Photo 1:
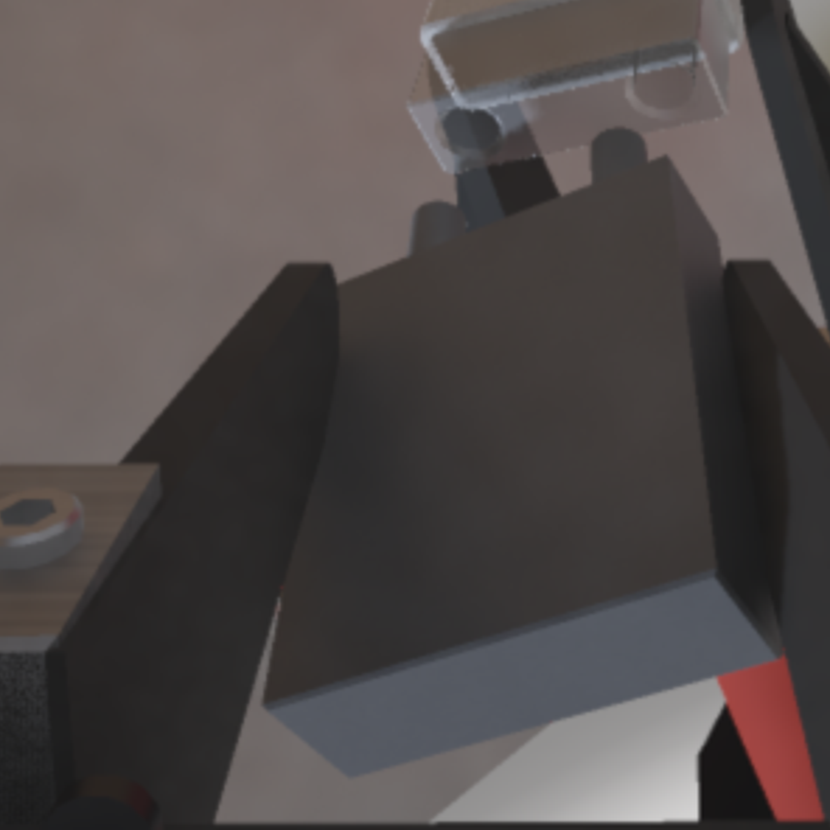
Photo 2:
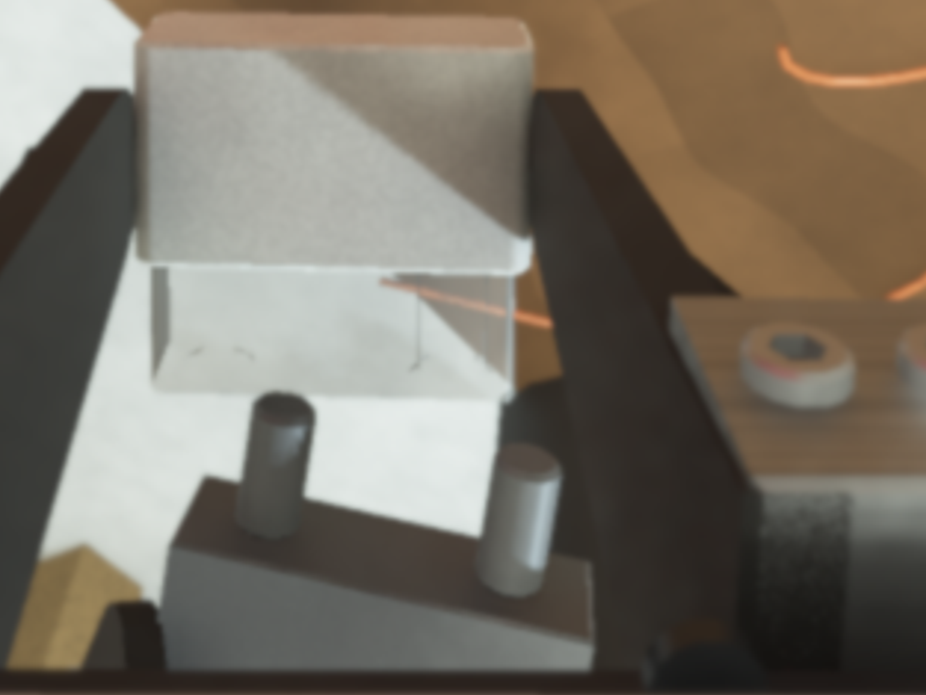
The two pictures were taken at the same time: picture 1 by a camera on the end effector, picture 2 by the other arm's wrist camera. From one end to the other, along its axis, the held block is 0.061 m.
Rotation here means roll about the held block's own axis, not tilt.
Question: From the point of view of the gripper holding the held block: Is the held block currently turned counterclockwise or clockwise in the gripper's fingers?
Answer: Counterclockwise
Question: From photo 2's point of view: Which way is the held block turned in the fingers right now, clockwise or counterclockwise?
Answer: Clockwise
